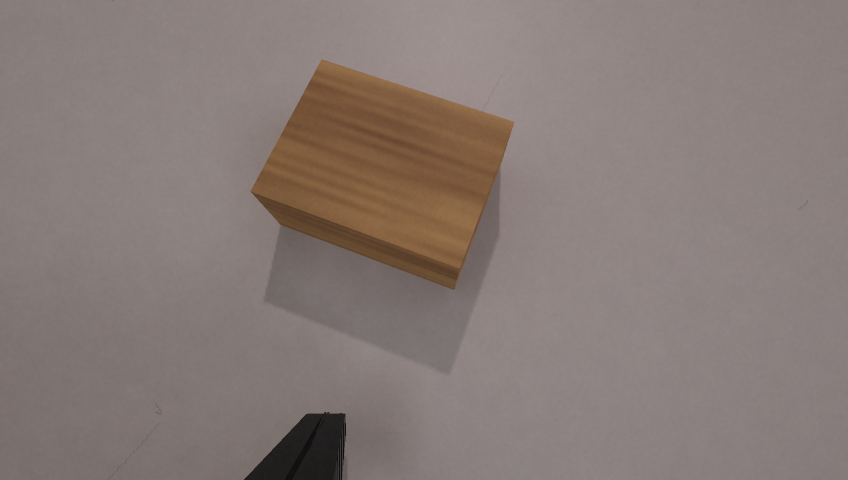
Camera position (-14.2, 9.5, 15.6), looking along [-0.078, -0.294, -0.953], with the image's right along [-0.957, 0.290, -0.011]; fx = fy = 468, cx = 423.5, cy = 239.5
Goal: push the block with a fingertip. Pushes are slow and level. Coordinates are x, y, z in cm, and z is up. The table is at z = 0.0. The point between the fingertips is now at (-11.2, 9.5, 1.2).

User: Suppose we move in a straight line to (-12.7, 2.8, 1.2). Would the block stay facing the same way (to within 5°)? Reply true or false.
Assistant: false

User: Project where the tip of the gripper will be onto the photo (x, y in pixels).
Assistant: (327, 199)

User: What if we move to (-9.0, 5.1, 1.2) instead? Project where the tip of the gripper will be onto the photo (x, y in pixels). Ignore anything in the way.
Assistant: (227, 298)

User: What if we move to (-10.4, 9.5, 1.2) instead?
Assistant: (303, 429)
